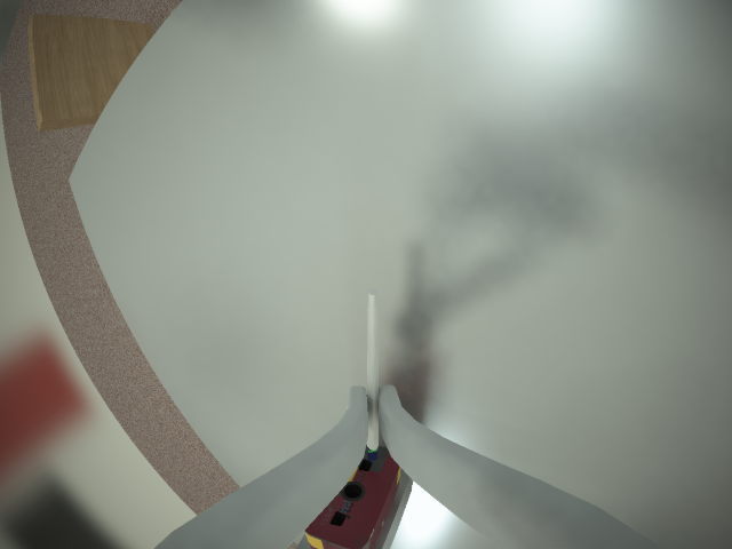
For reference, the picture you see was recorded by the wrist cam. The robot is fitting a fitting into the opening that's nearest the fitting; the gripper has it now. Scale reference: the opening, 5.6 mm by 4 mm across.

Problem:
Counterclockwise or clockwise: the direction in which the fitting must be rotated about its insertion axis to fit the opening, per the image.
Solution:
clockwise

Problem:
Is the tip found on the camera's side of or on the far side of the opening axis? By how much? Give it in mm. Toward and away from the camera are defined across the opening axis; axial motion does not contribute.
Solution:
far side, 2 mm

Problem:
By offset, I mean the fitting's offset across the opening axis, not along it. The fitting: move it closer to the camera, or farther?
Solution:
Closer

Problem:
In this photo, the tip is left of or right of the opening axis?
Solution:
right

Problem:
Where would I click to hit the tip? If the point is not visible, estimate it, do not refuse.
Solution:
x=372, y=456

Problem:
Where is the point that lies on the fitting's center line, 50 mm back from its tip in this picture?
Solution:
x=372, y=344

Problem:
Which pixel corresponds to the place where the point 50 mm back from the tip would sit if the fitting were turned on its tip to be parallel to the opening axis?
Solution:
x=373, y=344

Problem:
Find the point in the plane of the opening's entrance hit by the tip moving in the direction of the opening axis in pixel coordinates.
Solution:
x=372, y=462

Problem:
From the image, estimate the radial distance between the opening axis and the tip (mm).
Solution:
3 mm
